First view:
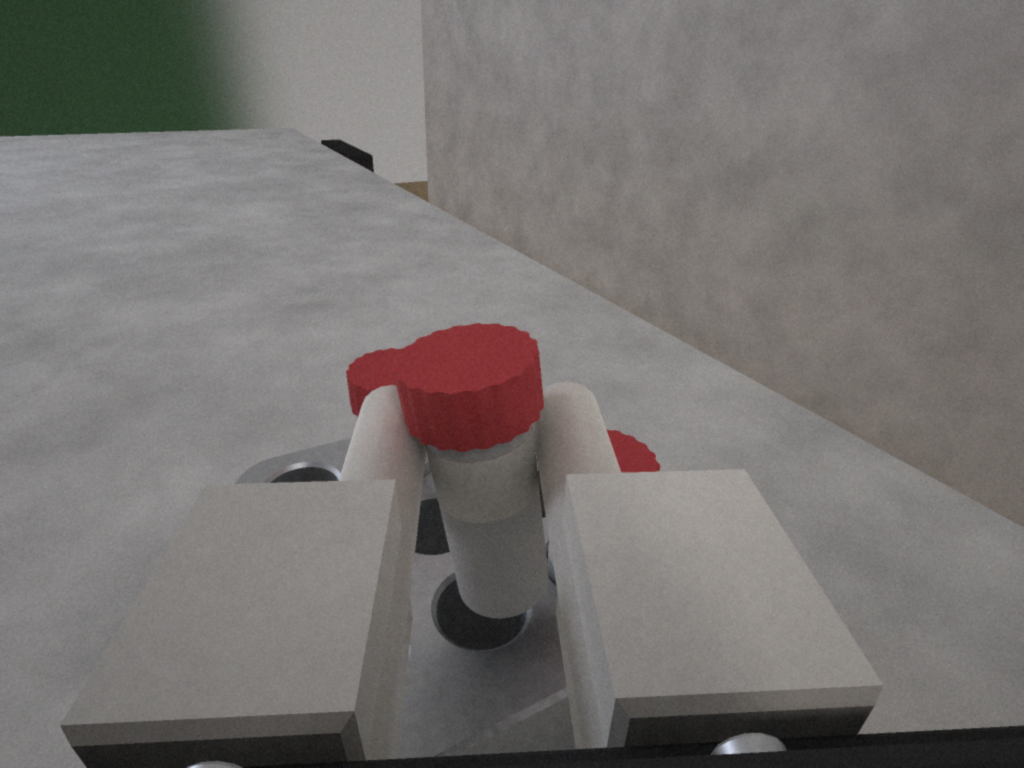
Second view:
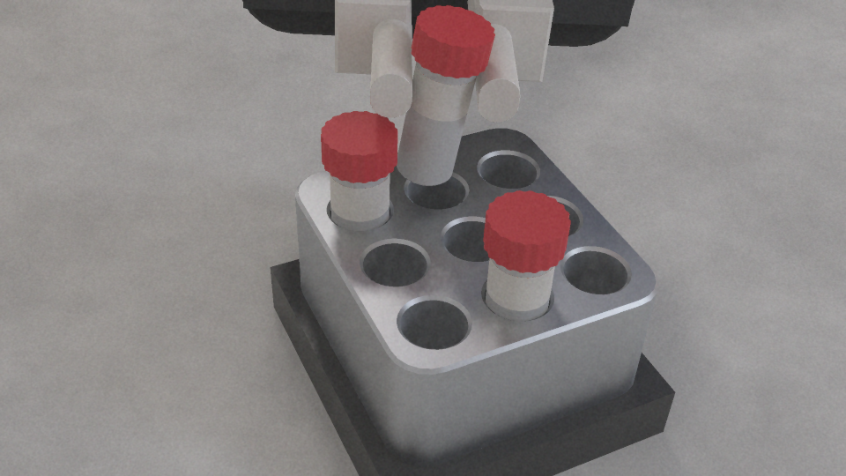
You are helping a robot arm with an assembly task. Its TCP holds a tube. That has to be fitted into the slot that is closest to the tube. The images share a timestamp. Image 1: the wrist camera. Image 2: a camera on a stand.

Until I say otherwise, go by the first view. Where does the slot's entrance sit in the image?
(481, 605)

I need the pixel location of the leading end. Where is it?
(503, 582)

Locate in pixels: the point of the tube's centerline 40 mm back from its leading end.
(473, 404)

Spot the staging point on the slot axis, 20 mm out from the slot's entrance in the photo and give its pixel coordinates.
(483, 530)

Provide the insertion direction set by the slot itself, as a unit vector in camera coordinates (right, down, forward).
[-0.03, 0.86, 0.51]

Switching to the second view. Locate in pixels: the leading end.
(423, 169)

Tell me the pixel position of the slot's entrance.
(436, 188)

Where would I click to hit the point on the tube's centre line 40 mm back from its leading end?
(450, 53)

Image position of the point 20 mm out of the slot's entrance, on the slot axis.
(439, 133)

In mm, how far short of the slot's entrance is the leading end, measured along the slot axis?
7 mm

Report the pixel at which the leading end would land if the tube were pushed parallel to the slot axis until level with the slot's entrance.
(423, 187)

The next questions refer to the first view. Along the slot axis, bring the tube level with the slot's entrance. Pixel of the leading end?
(502, 606)

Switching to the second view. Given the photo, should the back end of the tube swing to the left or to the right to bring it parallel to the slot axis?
Left

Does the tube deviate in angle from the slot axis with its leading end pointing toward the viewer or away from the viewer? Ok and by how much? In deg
0°

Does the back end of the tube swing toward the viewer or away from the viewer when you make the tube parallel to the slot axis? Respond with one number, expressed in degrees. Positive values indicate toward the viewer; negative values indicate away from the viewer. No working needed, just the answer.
0

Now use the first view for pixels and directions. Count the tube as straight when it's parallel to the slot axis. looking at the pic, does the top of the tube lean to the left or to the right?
left

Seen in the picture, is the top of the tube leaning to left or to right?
left
